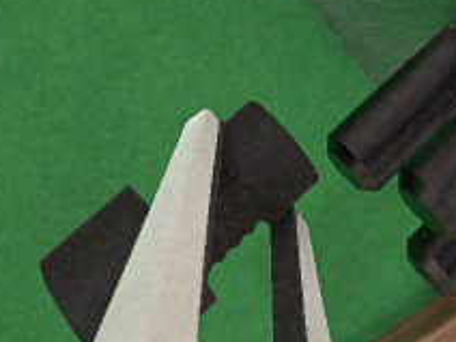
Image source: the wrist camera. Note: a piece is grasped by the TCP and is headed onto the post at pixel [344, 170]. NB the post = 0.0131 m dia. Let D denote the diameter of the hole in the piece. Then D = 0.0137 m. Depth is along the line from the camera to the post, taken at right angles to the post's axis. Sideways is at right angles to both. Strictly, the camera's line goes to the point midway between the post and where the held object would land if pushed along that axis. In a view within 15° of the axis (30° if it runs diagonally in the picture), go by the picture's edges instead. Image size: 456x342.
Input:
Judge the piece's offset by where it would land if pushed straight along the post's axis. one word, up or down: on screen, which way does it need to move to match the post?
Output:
down
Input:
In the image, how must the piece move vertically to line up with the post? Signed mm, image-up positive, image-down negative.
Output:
-10.7 mm
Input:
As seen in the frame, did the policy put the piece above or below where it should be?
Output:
Above
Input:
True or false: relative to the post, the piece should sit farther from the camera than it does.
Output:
True
